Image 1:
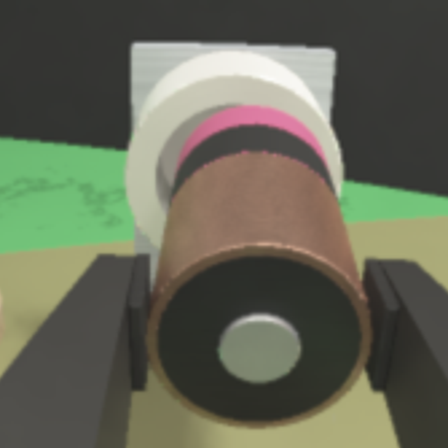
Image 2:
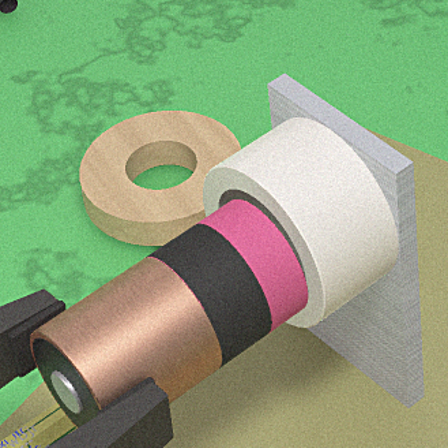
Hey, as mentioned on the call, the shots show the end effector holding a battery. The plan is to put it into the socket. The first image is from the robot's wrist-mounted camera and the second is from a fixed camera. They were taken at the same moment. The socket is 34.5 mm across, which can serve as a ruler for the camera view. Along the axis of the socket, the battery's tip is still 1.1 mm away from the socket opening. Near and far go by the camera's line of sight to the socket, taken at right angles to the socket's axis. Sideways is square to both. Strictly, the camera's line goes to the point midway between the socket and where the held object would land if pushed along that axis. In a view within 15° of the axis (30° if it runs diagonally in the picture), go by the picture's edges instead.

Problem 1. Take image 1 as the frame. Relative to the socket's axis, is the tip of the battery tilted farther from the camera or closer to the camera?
Closer
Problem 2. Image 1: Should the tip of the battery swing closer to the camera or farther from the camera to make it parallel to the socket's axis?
Farther
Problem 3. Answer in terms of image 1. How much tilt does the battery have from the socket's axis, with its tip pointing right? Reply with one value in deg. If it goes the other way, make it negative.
3
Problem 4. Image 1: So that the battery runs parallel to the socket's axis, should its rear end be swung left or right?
Right
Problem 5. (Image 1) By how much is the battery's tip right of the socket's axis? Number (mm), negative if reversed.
4.0
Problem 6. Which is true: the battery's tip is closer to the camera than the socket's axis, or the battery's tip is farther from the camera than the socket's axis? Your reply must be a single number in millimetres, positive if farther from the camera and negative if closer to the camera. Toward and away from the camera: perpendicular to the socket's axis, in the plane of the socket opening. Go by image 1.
-0.5
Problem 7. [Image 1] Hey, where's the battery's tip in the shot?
(252, 177)
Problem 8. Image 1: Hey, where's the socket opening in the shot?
(233, 180)
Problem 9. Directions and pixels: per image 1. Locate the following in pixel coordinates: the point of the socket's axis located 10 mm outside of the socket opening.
(235, 197)
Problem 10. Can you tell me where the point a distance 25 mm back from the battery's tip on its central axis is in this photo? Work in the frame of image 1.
(254, 230)
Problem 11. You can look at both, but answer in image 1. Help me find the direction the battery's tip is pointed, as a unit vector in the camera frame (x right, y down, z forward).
[-0.01, -0.55, 0.84]
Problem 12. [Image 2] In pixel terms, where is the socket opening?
(261, 247)
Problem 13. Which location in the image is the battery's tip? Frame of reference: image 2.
(268, 254)
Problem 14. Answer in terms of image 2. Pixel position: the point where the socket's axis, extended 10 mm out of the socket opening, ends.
(231, 268)
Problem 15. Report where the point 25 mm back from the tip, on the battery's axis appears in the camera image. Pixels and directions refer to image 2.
(189, 308)
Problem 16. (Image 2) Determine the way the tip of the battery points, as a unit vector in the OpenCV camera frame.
[0.73, -0.46, 0.51]
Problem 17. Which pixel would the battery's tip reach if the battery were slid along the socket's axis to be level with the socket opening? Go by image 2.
(271, 251)
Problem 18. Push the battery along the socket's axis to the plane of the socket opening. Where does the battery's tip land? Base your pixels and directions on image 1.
(251, 175)
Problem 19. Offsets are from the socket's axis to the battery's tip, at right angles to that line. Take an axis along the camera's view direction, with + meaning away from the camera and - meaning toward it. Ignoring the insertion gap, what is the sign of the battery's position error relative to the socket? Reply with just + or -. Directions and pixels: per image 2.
-
